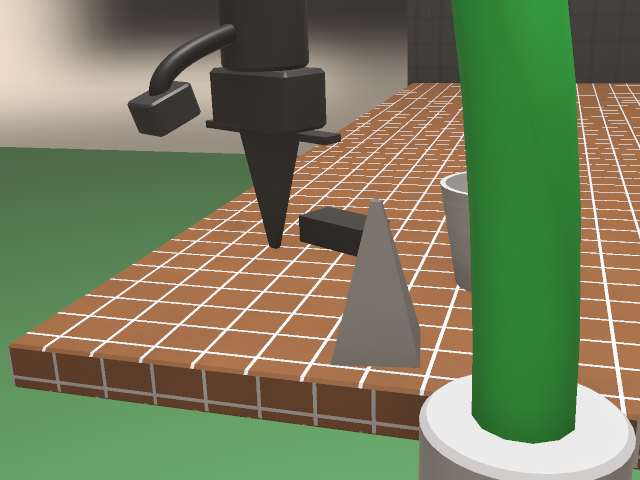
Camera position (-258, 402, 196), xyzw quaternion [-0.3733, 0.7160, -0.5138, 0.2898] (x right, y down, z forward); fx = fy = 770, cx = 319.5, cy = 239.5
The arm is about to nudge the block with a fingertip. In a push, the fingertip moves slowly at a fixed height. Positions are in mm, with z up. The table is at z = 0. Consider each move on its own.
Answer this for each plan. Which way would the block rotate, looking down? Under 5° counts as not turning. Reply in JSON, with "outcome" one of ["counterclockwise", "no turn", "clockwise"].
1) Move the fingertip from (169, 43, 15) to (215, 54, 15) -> {"outcome": "no turn"}
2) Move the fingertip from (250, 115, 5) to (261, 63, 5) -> {"outcome": "clockwise"}
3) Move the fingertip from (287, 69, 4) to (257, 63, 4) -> {"outcome": "no turn"}
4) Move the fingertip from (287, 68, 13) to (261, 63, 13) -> {"outcome": "no turn"}
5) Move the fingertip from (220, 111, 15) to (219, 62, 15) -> {"outcome": "counterclockwise"}
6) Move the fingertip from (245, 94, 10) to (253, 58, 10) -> {"outcome": "clockwise"}
